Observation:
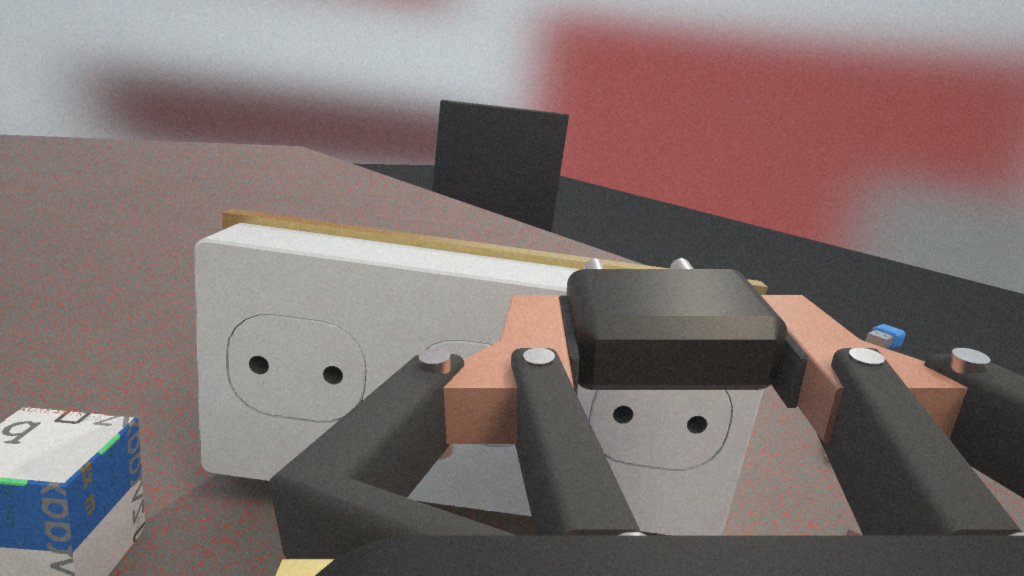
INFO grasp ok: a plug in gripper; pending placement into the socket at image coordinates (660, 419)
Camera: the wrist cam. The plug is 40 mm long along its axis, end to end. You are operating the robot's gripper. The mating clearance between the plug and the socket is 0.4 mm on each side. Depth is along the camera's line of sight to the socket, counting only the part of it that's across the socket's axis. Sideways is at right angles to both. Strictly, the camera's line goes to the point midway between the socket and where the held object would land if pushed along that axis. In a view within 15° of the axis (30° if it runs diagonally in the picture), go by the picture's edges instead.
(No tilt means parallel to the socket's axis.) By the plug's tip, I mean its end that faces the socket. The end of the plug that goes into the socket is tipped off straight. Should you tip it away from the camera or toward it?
away

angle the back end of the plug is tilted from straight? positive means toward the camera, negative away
-7°

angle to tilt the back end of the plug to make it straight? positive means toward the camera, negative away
+7°

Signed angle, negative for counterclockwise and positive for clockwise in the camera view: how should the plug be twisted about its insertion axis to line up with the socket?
7°

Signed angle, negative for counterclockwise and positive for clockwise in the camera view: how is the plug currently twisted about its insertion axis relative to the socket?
-7°

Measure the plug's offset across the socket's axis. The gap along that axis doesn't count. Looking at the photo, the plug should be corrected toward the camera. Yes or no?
No

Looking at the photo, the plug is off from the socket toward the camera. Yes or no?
Yes

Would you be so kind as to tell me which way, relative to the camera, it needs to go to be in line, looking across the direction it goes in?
Away from the camera
